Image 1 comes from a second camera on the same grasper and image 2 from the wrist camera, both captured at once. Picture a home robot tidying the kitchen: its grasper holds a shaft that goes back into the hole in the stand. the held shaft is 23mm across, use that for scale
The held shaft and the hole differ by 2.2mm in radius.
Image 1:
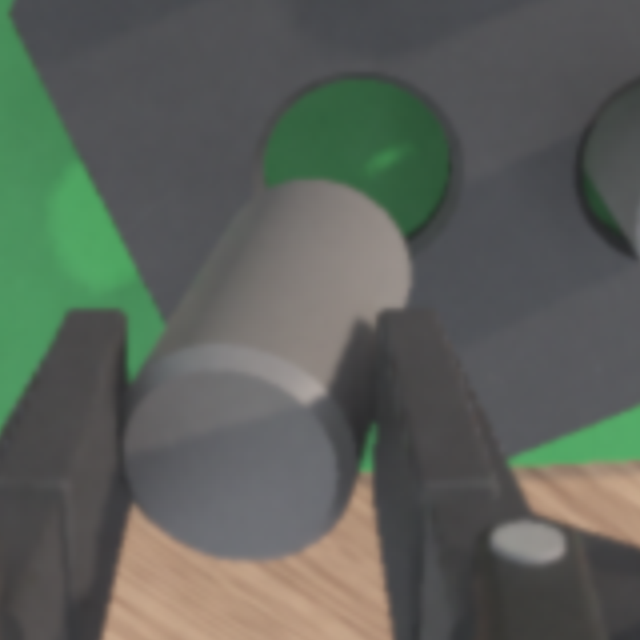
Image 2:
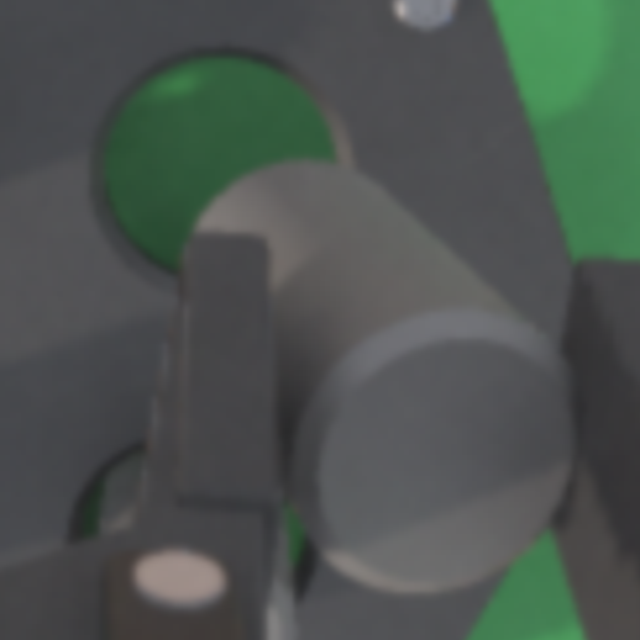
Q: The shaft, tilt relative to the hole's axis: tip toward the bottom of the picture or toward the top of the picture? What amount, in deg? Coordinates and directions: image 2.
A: Up, 0.8 deg
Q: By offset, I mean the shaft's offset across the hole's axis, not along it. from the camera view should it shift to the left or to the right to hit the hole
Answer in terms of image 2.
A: to the left
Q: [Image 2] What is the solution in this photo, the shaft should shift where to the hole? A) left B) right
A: A
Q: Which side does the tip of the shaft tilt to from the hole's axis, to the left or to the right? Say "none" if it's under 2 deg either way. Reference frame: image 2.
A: Left
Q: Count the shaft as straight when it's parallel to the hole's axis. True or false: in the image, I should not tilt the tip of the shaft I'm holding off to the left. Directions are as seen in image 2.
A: True
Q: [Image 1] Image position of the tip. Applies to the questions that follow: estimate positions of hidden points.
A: x=316, y=265
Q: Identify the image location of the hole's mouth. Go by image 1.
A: x=358, y=174
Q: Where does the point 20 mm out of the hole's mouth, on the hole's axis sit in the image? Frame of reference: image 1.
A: x=366, y=223
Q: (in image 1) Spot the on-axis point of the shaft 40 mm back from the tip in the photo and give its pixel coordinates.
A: x=248, y=423
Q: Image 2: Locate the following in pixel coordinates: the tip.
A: x=295, y=270
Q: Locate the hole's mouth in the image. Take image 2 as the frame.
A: x=221, y=177
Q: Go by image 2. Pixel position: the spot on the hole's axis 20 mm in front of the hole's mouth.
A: x=222, y=223
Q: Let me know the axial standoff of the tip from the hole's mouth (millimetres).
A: 35 mm
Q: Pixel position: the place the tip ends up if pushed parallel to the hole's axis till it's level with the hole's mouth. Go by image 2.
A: x=281, y=183
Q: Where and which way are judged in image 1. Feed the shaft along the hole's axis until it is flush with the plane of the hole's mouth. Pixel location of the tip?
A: x=310, y=173
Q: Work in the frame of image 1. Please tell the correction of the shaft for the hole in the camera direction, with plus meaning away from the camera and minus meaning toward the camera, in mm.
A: +1 mm
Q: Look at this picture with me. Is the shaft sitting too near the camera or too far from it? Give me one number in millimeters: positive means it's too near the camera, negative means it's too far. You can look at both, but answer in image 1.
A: +1 mm
